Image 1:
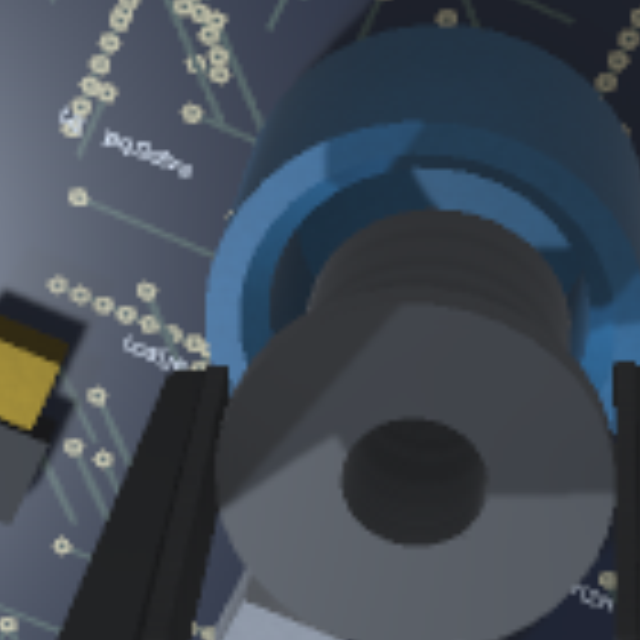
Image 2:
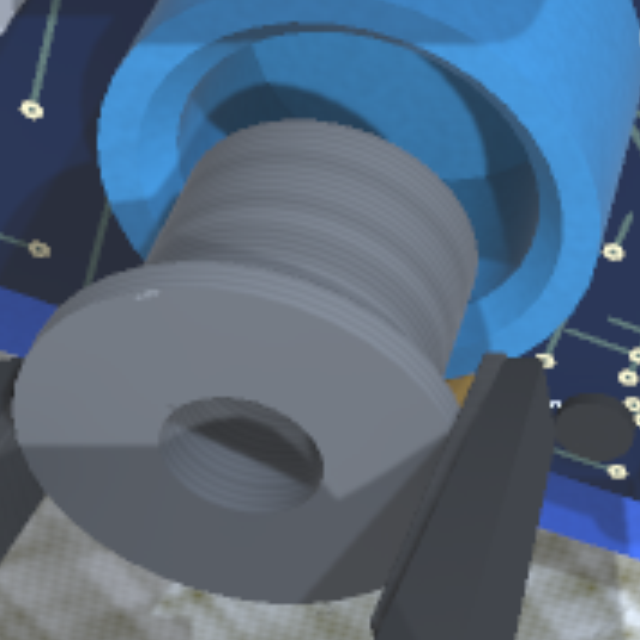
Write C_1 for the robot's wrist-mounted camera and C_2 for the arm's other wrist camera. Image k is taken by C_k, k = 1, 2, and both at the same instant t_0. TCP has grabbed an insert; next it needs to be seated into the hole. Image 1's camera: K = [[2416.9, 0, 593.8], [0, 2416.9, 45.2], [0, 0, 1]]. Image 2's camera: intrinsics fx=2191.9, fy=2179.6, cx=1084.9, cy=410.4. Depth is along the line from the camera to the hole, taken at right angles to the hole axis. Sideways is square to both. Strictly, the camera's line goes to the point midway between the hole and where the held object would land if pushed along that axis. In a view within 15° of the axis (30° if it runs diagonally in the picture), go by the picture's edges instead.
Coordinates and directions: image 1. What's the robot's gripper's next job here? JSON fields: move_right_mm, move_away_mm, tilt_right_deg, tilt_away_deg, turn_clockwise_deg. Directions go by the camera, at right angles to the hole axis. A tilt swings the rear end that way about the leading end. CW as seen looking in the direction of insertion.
{"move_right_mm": -0.7, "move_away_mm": 1.2, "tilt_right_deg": 0, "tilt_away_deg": 0, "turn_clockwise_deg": 0}
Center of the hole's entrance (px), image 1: (427, 327)
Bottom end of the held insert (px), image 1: (438, 328)
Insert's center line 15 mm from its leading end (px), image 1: (418, 458)
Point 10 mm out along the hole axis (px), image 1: (414, 408)
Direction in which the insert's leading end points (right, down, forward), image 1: [0.01, -0.36, 0.93]
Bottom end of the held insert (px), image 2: (331, 238)
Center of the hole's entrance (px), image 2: (353, 199)
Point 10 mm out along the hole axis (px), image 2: (305, 314)
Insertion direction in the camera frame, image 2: [0.00, -0.67, 0.74]
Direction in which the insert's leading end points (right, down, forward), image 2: [0.00, -0.67, 0.74]
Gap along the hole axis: 2.2 mm
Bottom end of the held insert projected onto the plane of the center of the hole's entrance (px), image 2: (341, 214)
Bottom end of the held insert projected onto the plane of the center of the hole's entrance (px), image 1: (441, 311)
